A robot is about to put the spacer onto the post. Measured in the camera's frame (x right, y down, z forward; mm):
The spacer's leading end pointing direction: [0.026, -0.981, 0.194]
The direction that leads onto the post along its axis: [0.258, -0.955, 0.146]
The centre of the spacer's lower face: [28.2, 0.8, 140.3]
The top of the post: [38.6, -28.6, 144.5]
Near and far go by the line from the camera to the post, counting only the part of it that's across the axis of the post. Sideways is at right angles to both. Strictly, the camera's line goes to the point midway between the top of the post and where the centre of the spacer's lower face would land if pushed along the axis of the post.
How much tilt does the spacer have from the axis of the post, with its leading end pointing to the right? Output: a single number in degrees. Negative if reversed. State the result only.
-13.7
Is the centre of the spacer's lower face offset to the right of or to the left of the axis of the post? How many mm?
left, 2.4 mm
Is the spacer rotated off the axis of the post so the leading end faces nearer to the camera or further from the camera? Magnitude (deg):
further, 0.3 deg
